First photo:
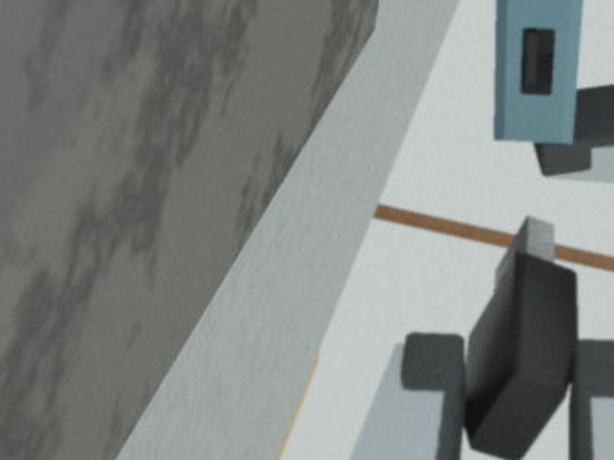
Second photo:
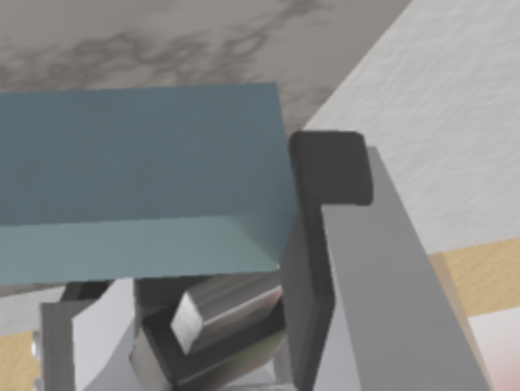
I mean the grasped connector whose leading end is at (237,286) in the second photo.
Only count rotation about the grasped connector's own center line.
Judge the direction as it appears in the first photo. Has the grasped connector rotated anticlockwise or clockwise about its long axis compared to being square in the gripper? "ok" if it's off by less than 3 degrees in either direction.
clockwise
